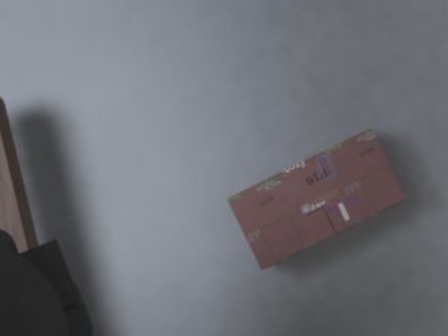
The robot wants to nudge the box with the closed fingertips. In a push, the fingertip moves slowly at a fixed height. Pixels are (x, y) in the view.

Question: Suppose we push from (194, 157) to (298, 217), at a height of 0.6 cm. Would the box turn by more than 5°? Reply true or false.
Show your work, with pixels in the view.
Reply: In the view, it goes mostly right.
The center of mass is at (319, 199).
The push's line passes below the center of mass.
Pushing right, below the center of mass, turns it counterclockwise.
Answer: true
